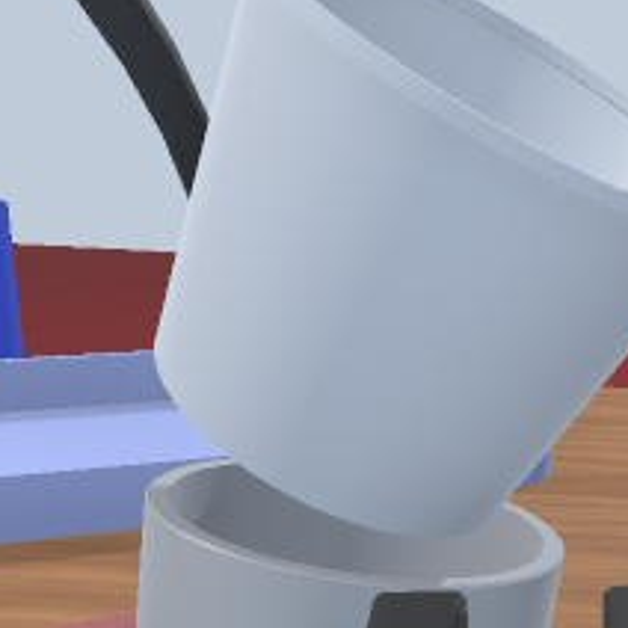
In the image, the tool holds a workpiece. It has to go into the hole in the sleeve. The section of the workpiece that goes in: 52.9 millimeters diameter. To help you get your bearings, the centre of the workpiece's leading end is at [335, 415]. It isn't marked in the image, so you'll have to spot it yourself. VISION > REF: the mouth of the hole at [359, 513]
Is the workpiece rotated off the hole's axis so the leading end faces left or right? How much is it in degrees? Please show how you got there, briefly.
Leading end at [335, 415]
50 mm back along its center line: [507, 78]
If it were straight, that would be at [383, 27]
The difference has a component of 126.4 px right
At about 8.11 px/mm, that's 126.4 / 8.11 = 15.6 mm
Its rear end leans asin(15.6 / 50) = 18° that way, so its leading end points left
Answer: Left, 18 deg
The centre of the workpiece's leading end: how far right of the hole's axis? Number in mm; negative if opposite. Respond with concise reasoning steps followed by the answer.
Leading end at [335, 415], hole at [359, 513]
Gap along the axis ≈ 14.0 mm
Pushed straight in, it lands at [323, 509]
Its miss has a component of 35.6 px left
Scale that way ≈ 6.9 px/mm
Offset = 35.6 / 6.9 = 5.2 mm
Answer: -5.2
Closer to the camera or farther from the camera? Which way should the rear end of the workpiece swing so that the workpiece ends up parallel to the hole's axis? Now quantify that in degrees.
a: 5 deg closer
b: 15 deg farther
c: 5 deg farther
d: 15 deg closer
b
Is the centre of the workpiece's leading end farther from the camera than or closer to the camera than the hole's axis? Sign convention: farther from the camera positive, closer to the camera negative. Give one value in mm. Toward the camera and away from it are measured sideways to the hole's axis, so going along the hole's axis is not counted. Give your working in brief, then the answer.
Leading end at [335, 415], hole at [359, 513]
Gap along the axis ≈ 14.0 mm
Pushed straight in, it lands at [323, 509]
Its miss has a component of 1.6 px closer to the camera
Scale that way ≈ 1.89 px/mm
Offset = 1.6 / 1.89 = 0.8 mm
Answer: -0.8
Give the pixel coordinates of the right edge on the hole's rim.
[543, 538]
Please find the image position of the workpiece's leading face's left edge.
[157, 333]
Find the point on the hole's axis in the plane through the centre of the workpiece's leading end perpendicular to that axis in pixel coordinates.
[371, 419]
